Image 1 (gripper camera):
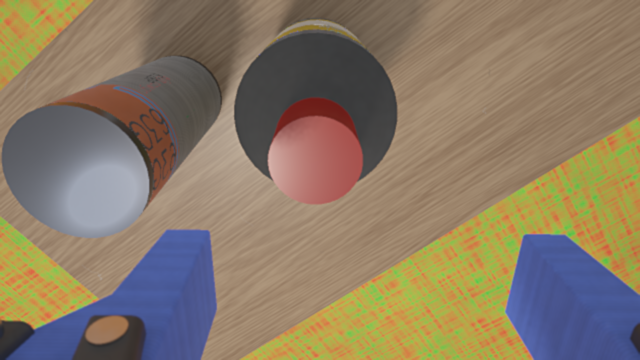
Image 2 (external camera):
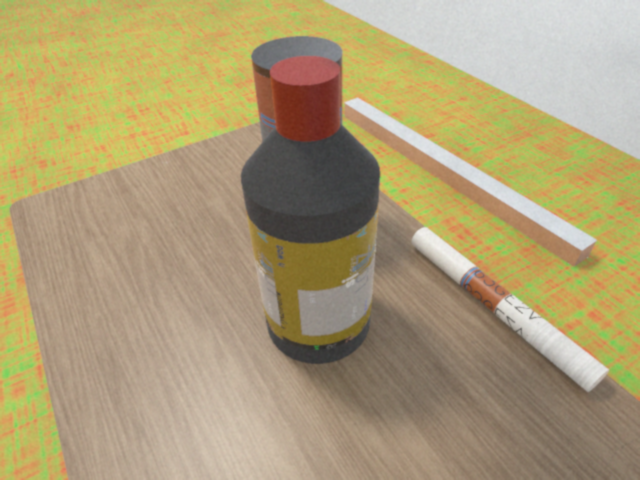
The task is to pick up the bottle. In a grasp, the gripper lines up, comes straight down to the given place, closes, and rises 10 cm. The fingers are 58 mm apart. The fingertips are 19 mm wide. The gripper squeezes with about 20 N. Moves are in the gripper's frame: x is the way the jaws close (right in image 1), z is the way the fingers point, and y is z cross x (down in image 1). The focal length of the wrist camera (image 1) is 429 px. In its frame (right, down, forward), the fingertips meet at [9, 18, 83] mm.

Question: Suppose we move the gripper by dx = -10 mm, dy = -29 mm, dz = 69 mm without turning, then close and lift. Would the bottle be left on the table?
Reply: Yes

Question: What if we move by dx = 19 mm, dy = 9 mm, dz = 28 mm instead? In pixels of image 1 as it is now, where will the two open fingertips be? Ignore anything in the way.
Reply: [311, 238] and [532, 241]

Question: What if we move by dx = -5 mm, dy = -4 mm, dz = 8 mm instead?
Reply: [197, 235] and [478, 238]

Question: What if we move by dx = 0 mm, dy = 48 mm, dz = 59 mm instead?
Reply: [259, 287] and [419, 289]

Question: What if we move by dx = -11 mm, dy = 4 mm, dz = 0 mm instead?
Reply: [159, 288] and [454, 291]
